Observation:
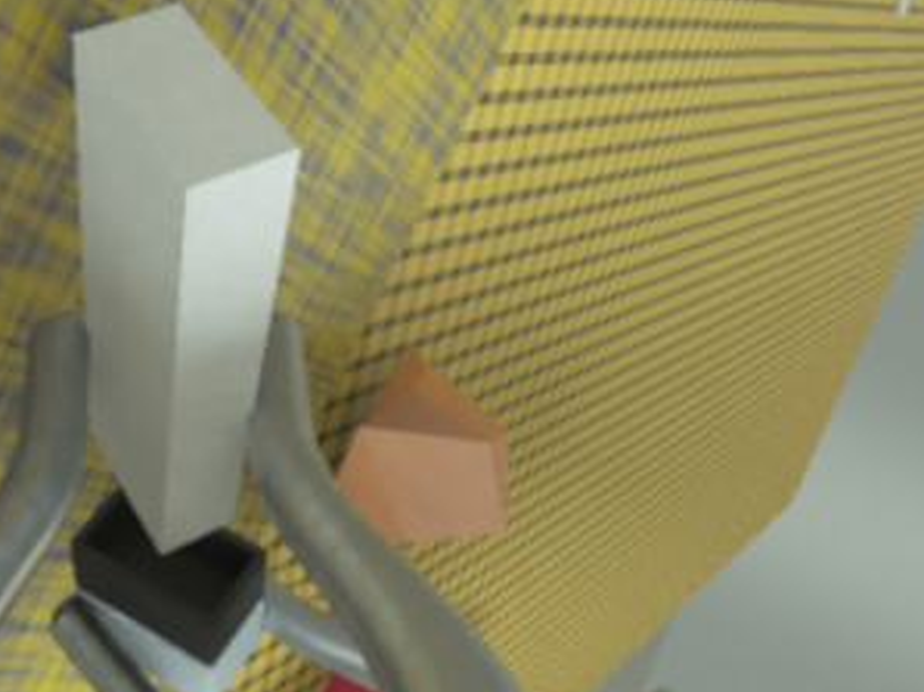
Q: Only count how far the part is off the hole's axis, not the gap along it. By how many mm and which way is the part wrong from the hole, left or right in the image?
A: 0.9 mm left
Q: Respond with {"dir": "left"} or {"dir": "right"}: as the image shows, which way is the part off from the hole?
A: {"dir": "left"}
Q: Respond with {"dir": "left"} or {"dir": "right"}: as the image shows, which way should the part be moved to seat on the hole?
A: {"dir": "right"}
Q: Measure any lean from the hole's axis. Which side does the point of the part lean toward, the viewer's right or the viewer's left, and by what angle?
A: The viewer's left, 2.5°
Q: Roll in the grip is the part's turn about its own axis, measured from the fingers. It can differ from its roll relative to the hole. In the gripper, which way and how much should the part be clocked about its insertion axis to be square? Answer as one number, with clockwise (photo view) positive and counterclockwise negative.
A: 27.2°
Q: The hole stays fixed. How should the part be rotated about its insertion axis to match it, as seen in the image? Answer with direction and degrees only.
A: counterclockwise 27.3 degrees
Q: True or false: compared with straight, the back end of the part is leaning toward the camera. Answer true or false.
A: true
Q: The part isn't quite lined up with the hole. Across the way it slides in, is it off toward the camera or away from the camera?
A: toward
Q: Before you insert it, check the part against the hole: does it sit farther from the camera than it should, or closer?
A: Closer
